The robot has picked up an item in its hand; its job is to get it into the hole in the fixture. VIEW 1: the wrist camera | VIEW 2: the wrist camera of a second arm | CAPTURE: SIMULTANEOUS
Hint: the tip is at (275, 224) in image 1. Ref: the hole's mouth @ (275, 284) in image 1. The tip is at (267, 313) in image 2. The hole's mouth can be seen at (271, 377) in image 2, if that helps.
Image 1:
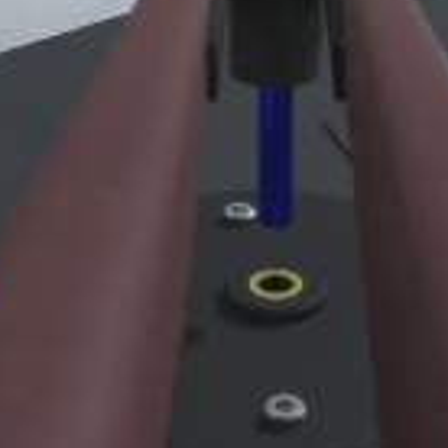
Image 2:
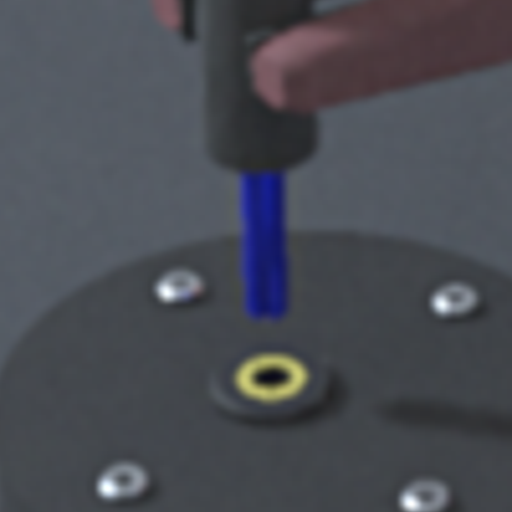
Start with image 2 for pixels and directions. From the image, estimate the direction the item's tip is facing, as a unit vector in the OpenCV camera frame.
[-0.02, 0.84, 0.55]
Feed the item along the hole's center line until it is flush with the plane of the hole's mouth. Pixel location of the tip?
(270, 378)
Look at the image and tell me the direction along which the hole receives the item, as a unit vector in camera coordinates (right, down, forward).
[-0.02, 0.84, 0.55]
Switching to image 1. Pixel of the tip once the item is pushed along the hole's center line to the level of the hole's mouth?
(275, 283)
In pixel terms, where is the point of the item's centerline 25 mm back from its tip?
(275, 8)
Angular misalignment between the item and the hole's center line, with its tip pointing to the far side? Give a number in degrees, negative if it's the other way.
0
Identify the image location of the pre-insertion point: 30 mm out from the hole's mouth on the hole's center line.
(275, 28)
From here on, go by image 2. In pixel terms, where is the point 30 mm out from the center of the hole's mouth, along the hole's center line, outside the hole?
(261, 97)
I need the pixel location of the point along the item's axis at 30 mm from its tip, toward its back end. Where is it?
(257, 24)
